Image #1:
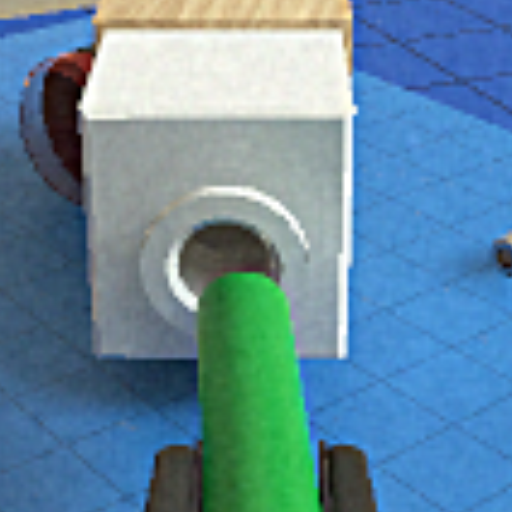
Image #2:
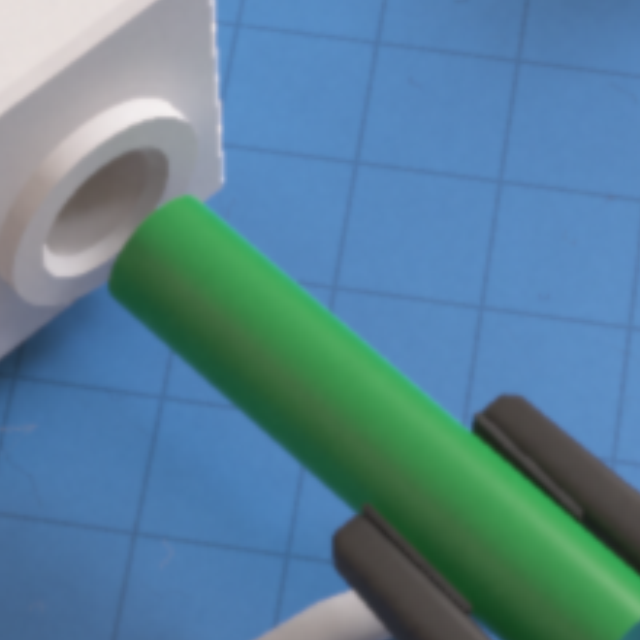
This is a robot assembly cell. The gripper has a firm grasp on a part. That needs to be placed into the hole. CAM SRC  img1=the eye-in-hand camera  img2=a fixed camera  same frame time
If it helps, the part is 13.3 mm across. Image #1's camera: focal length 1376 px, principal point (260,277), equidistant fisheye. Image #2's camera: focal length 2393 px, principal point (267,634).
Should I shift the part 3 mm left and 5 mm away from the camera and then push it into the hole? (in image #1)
Not yet. That move goes the wrong way. Swing the part's tail end 3° left, pivoting on its tip. Shift the part 3 mm left and 5 mm toward the camera. Then guide it straight in.
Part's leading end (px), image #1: (242,312)
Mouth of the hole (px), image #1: (224,269)
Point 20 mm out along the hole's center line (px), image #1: (220,340)
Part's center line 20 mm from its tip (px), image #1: (249,388)
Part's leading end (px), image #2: (155,248)
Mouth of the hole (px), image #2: (107,212)
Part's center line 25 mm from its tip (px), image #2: (331,402)
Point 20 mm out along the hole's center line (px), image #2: (239,343)
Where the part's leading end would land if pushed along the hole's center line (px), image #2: (130,224)
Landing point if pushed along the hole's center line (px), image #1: (242,299)
